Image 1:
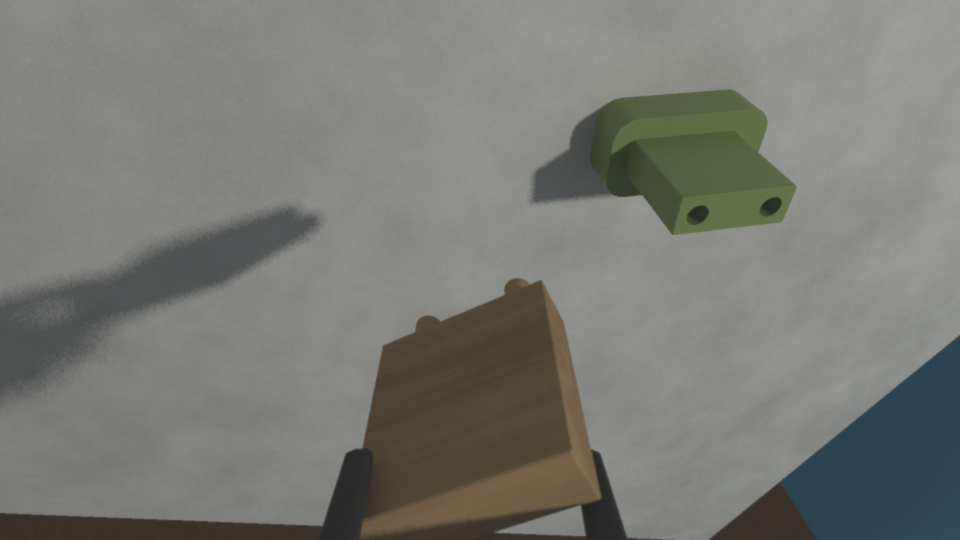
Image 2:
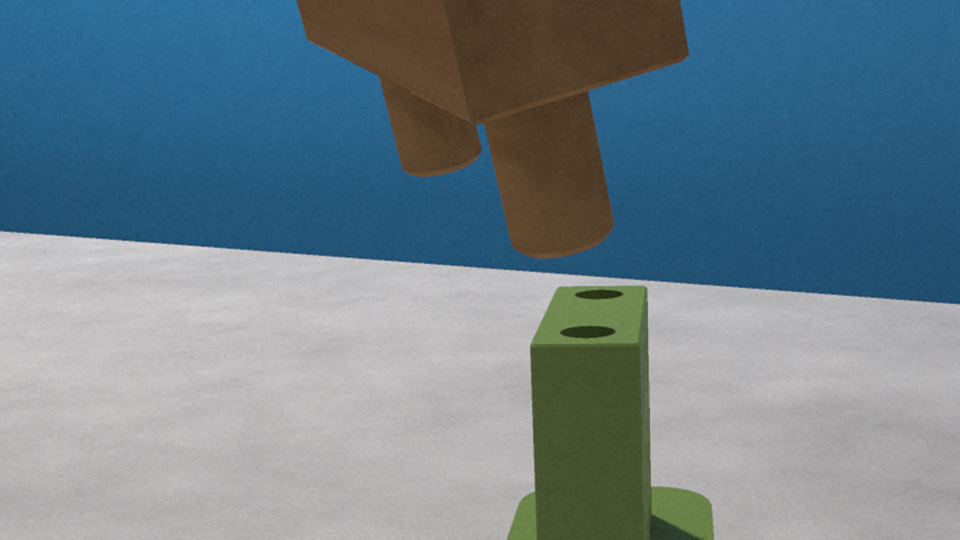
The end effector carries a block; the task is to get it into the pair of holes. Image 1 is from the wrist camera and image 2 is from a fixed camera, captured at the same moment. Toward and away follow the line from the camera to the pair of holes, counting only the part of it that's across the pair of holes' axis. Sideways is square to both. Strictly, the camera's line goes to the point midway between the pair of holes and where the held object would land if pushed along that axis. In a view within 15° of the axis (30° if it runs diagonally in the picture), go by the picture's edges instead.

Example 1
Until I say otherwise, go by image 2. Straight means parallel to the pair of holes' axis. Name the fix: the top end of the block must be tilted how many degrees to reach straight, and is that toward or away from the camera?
11 degrees away from the camera
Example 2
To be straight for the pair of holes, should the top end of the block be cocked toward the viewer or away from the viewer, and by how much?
Away from the viewer, 11°
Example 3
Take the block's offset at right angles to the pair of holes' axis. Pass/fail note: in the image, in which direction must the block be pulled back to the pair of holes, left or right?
Right
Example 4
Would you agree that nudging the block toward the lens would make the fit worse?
Yes
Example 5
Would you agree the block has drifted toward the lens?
Yes
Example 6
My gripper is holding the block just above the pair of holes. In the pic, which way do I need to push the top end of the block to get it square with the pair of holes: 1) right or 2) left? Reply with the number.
1
